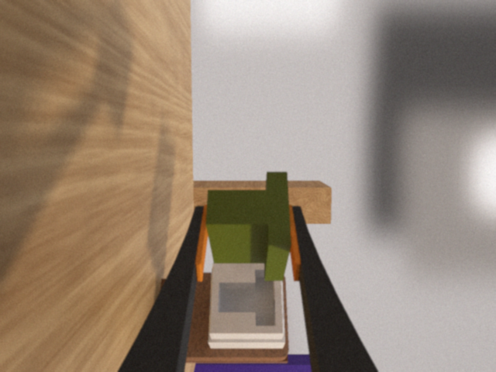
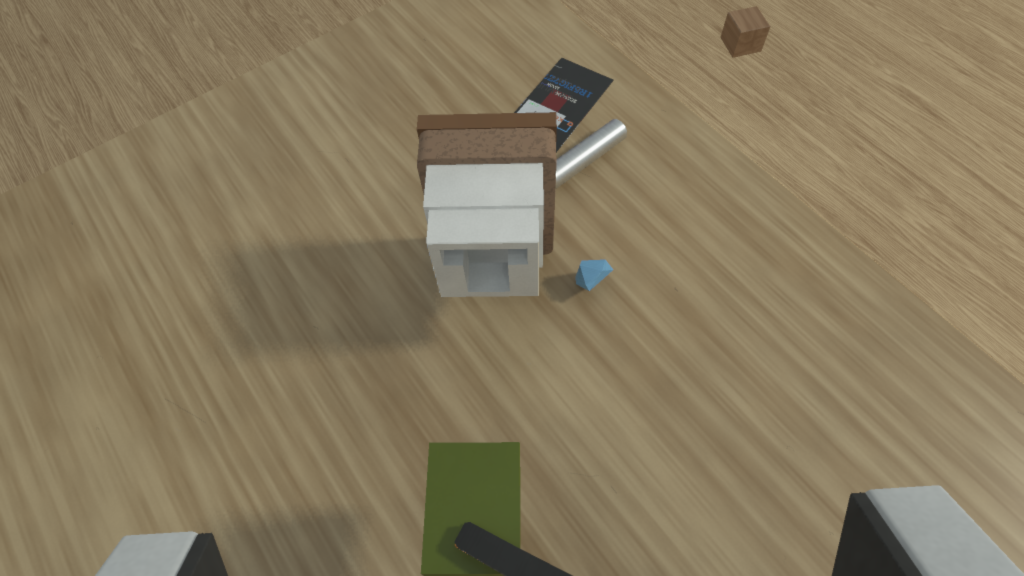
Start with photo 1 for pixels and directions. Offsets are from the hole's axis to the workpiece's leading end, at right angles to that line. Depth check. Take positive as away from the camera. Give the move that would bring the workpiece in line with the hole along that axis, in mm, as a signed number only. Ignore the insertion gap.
-1.2
